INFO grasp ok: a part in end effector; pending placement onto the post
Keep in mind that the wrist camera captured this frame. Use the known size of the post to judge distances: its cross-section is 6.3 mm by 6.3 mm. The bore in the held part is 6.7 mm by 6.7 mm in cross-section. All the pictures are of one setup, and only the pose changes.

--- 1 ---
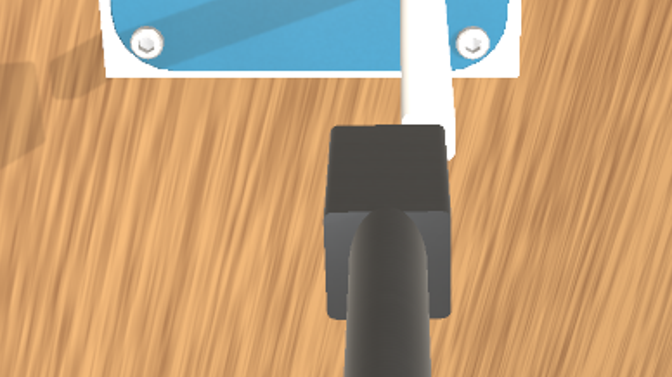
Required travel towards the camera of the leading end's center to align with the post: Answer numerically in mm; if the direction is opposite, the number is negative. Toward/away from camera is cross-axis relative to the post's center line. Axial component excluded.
0.6

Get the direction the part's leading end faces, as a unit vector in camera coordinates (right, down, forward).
[0.01, -0.45, 0.89]

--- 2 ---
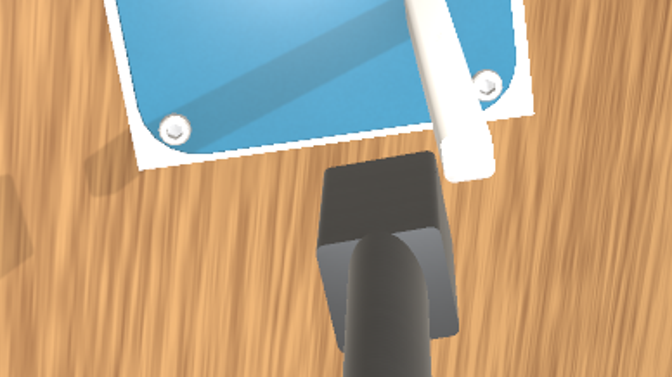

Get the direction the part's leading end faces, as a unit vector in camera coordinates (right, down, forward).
[0.01, -0.38, 0.92]

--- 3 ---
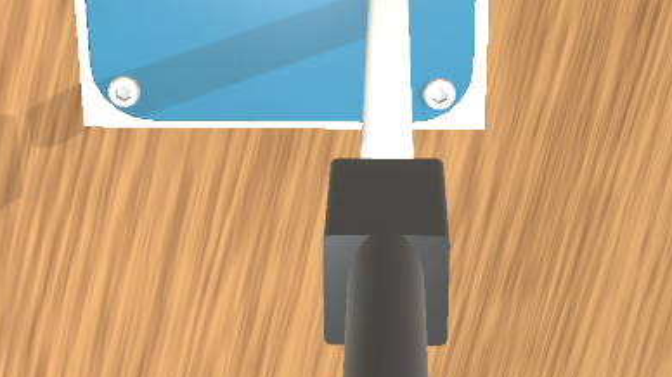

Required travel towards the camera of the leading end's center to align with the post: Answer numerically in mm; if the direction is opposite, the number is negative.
0.0

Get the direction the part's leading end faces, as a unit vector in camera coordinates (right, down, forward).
[0.01, -0.38, 0.92]

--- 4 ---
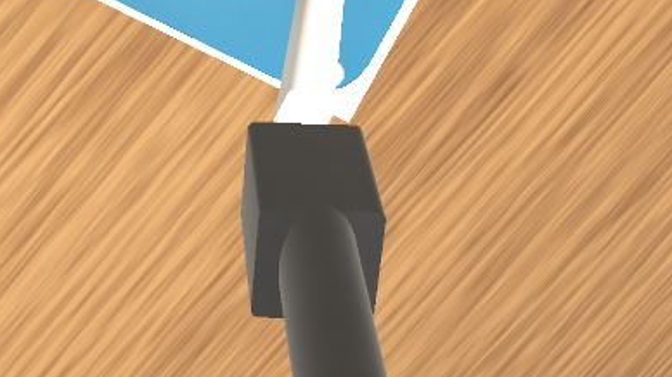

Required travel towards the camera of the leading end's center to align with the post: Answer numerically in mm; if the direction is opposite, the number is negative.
-2.5

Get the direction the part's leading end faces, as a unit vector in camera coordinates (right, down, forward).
[-0.13, -0.45, 0.88]

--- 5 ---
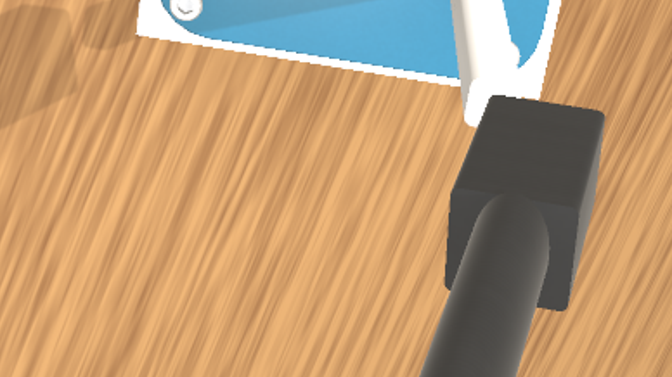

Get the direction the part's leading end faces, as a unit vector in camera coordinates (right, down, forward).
[0.26, -0.50, 0.83]

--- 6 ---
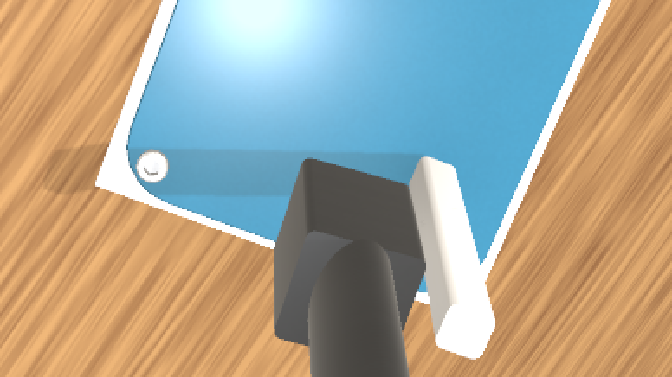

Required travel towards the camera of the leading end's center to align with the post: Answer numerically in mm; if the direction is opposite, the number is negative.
-20.4

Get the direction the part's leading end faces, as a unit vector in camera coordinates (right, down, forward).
[-0.06, -0.36, 0.93]

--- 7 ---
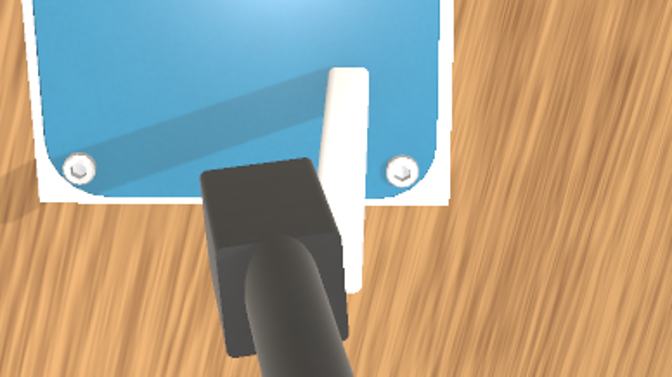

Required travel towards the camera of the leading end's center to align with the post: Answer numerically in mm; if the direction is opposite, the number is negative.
-7.9

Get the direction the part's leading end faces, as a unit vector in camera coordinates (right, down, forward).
[-0.19, -0.37, 0.91]
